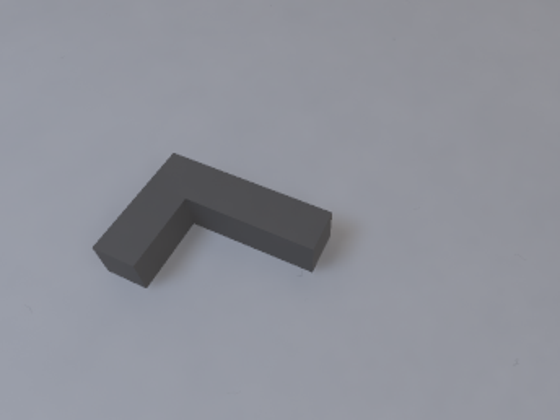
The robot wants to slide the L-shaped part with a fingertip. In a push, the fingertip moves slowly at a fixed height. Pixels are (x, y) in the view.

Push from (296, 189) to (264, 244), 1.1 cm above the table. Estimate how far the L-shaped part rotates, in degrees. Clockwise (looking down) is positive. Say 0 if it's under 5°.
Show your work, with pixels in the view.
In the view, it goes mostly down.
The center of mass is at (212, 217).
The push's line passes right of the center of mass.
Pushing down, right of the center of mass, turns it clockwise.
Answer: 26
